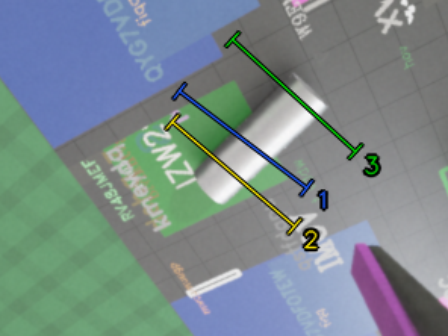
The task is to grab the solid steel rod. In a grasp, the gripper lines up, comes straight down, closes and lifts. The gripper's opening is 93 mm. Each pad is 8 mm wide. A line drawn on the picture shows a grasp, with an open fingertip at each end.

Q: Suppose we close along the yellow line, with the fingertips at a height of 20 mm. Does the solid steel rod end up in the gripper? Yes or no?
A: No
